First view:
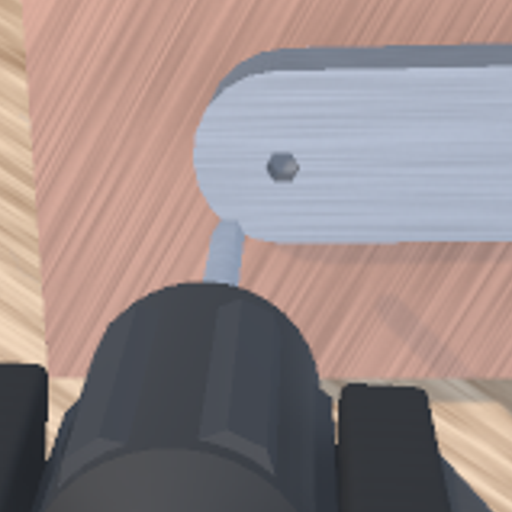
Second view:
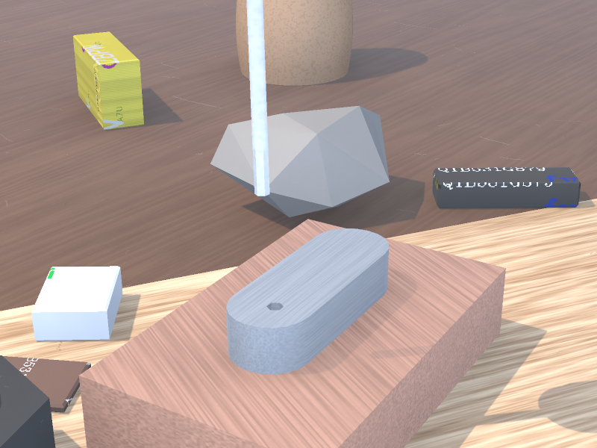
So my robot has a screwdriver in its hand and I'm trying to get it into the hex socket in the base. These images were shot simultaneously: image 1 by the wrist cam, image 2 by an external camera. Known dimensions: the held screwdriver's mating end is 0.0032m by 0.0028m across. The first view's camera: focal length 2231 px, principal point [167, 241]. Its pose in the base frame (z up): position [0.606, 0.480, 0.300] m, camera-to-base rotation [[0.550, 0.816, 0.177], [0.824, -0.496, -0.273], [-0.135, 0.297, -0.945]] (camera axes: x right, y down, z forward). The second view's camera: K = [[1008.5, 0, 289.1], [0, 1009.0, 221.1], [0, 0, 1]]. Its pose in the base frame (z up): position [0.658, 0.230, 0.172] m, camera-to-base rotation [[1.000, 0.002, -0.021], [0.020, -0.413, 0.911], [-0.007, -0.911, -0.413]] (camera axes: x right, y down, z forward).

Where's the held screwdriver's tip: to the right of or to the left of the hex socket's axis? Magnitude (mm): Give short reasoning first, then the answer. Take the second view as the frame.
Tip at [262, 194], hex socket at [275, 306]
Gap along the axis ≈ 27.8 mm
Pushed straight in, it lands at [264, 311]
Its miss has a component of 10.8 px left
Scale that way ≈ 4.52 px/mm
Offset = 10.8 / 4.52 = 2.4 mm
Answer: Left, 2.4 mm

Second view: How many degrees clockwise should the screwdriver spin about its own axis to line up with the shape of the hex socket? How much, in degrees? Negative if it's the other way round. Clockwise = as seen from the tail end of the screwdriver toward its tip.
-5

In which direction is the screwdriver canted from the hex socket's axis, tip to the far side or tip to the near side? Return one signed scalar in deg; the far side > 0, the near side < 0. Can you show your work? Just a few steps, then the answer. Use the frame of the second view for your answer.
Tip at [262, 194]
30 mm back along its center line: [256, 50]
If it were straight, that would be at [259, 54]
The difference has a component of 4.2 px to the far side
At about 1.31 px/mm, that's 4.2 / 1.31 = 3.2 mm
Its tail end leans asin(3.2 / 30) = 6° that way, so its tip points to the near side
Answer: -6
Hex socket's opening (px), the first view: [282, 167]
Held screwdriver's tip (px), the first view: [228, 233]
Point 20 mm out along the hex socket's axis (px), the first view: [265, 219]
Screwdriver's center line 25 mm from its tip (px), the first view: [218, 295]
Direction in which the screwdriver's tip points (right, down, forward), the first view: [0.06, -0.22, 0.97]
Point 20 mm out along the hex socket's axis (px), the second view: [273, 224]
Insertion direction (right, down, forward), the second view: [0.01, 0.91, 0.41]
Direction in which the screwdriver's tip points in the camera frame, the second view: [0.03, 0.95, 0.31]
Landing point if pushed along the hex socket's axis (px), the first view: [255, 159]
